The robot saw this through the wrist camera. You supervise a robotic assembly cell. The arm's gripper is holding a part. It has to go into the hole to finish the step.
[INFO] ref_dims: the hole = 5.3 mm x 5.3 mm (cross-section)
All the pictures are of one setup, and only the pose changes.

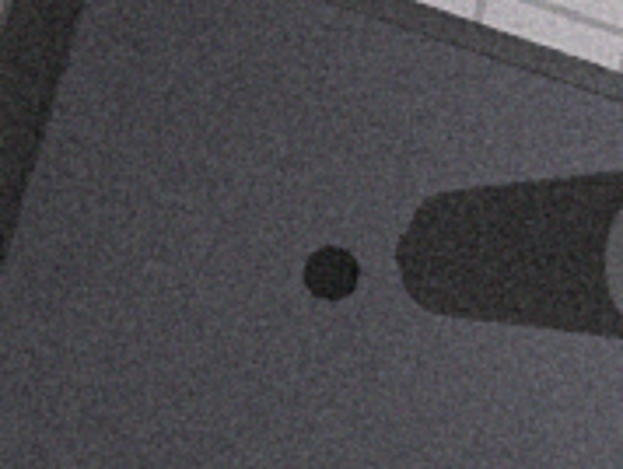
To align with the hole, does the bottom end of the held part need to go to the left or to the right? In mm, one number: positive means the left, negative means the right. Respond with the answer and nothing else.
1.3

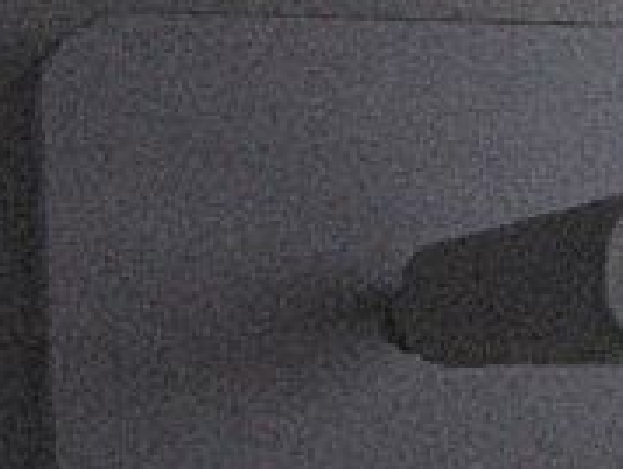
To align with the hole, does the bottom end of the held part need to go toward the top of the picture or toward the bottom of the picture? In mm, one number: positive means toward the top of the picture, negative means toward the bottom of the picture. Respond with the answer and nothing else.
-1.1

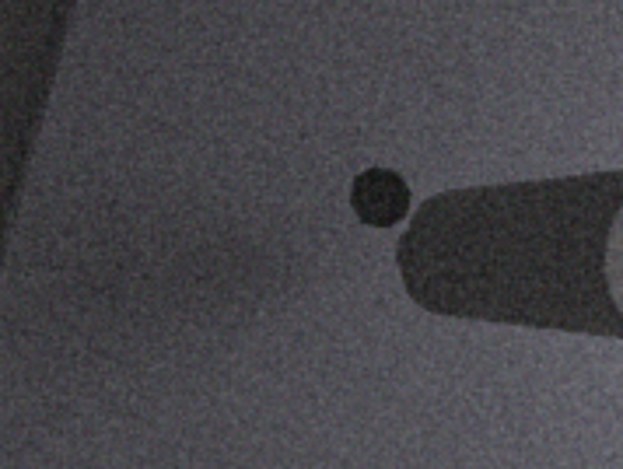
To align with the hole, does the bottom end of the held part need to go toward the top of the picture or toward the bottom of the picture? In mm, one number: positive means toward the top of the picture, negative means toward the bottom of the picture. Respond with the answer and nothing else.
5.7

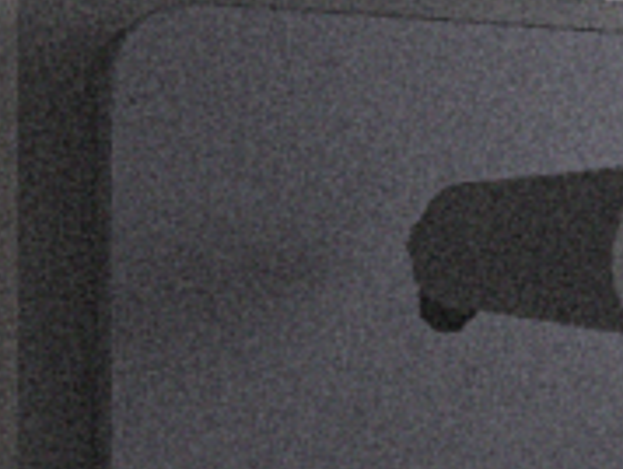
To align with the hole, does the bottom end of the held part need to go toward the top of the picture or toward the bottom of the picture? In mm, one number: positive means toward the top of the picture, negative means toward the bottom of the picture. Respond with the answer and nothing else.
-5.0

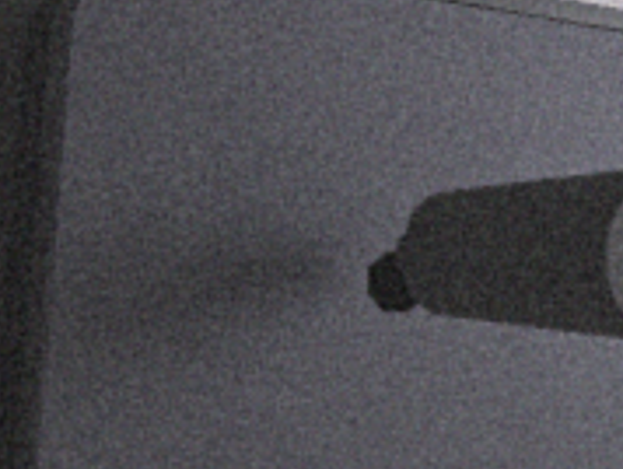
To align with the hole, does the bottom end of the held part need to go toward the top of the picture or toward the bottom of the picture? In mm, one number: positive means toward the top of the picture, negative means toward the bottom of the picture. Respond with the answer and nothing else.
-2.4

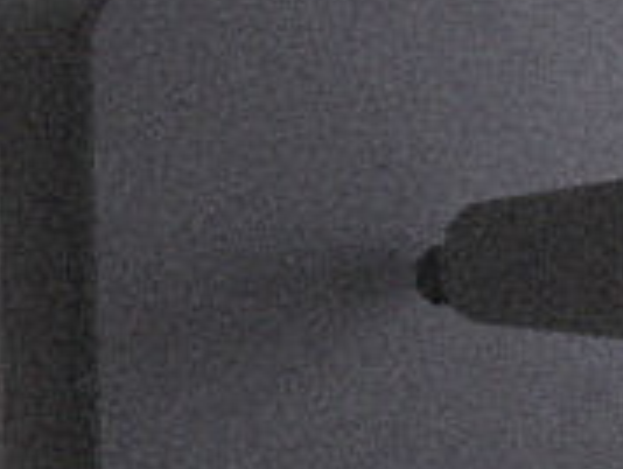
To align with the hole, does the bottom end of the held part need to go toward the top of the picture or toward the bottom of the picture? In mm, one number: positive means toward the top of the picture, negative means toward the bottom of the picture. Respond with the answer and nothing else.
-1.1

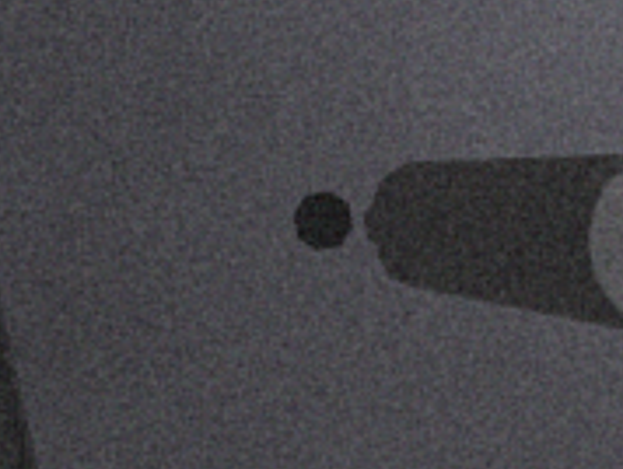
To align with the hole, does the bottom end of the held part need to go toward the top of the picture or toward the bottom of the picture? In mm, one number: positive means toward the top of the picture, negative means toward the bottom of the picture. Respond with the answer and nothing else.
-1.4

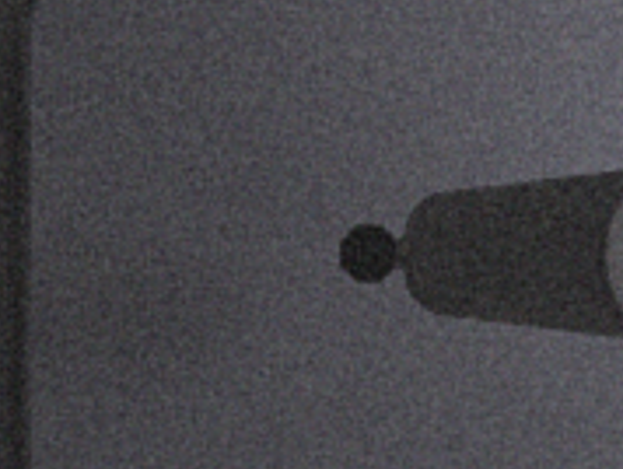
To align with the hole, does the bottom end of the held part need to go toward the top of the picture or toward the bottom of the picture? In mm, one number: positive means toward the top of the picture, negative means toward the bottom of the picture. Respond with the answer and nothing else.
0.0
